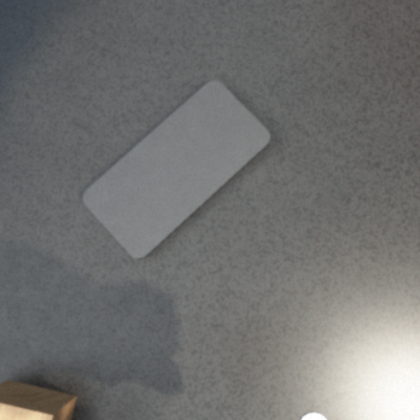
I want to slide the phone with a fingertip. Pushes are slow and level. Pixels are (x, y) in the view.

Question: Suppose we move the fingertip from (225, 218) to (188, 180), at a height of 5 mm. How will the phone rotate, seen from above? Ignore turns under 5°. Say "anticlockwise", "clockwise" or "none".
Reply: none
